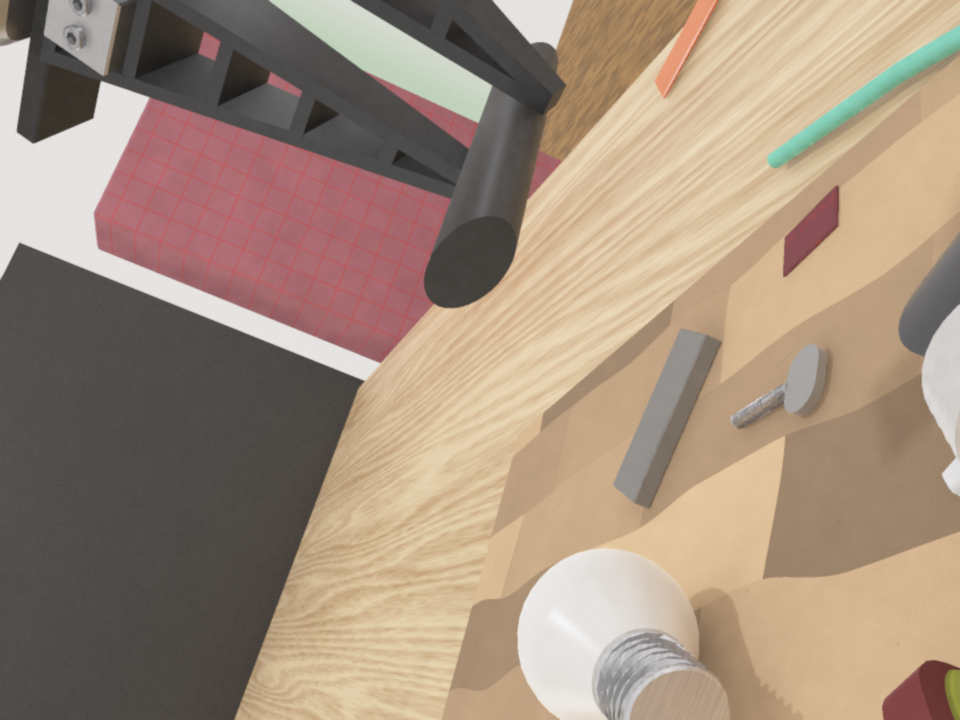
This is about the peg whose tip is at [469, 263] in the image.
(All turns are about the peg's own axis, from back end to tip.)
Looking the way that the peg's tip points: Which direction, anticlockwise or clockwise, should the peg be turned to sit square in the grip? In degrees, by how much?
13° clockwise
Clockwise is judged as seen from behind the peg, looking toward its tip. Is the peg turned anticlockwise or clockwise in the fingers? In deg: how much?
13° anticlockwise
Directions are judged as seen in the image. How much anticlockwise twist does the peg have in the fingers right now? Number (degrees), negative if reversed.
-13
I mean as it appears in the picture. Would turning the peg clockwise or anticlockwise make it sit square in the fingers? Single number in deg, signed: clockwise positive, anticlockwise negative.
-13
